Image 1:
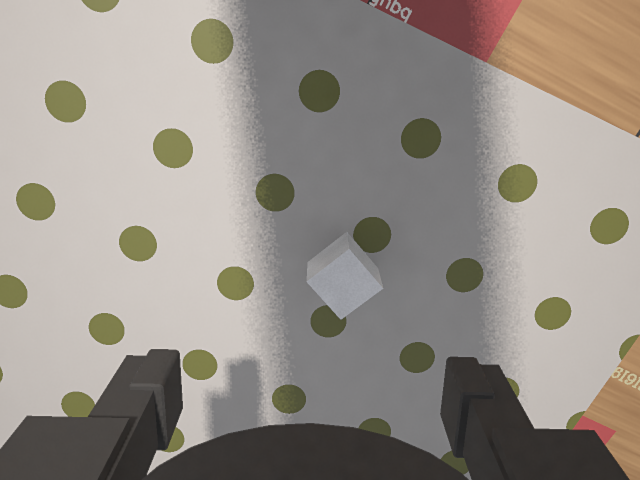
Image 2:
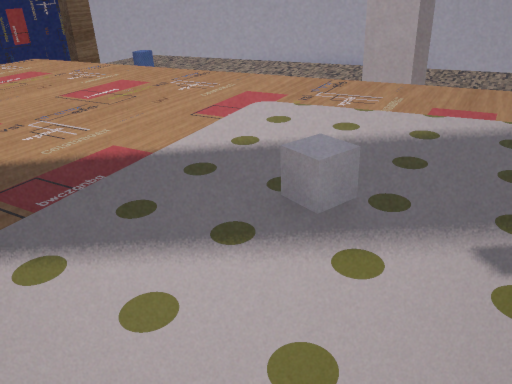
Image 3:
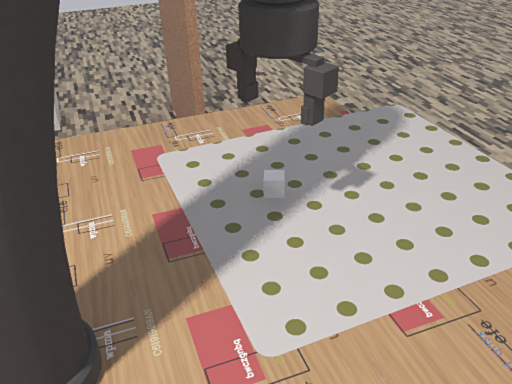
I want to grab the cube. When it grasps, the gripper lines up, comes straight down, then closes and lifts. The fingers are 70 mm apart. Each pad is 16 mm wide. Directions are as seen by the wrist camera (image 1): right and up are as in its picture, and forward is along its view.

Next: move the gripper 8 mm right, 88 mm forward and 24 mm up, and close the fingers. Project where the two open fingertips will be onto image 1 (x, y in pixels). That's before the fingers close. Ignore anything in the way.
(251, 271) and (415, 275)

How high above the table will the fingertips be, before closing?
14 mm

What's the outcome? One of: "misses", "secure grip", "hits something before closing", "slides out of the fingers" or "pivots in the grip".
secure grip
